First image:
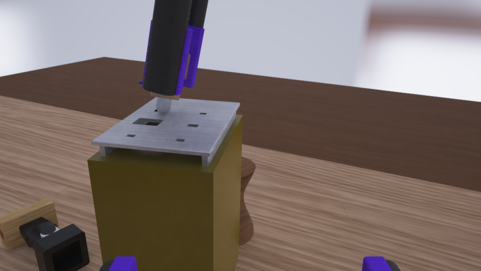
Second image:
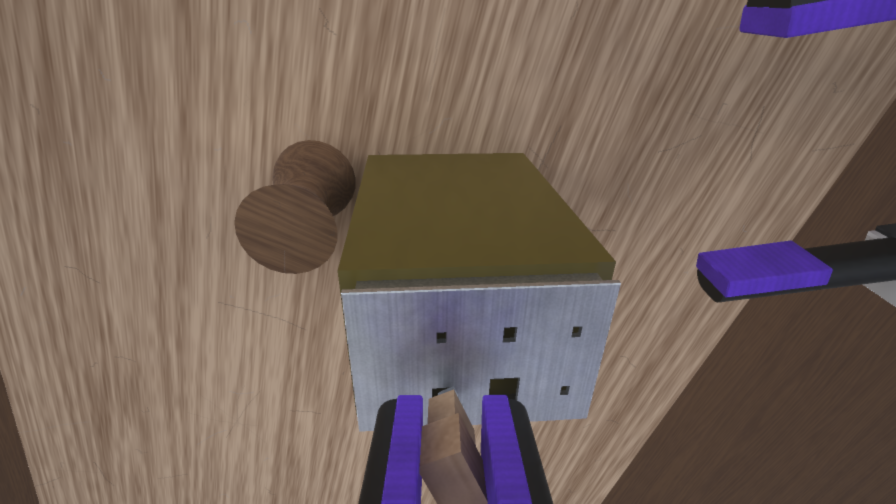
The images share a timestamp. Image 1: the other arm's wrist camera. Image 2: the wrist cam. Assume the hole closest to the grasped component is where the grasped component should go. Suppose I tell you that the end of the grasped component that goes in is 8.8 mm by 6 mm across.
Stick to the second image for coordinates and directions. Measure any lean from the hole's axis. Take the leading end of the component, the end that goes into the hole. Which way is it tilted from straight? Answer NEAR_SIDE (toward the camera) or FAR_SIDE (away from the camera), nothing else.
FAR_SIDE

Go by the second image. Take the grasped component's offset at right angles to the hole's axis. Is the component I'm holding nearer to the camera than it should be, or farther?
It's nearer than it should be.

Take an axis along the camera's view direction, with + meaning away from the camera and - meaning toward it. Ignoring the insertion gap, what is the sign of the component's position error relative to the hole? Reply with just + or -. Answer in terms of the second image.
-

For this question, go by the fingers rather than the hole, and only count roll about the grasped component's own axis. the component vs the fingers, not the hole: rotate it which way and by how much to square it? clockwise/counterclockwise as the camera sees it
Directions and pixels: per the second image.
clockwise, 24°

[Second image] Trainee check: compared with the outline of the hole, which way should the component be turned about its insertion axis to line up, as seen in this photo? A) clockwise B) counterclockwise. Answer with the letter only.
A

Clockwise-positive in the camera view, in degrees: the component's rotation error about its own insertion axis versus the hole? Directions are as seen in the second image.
-24°

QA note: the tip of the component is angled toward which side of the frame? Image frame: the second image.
Right

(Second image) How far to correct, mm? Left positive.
4 mm

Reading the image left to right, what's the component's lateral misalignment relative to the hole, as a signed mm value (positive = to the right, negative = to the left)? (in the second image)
+4 mm
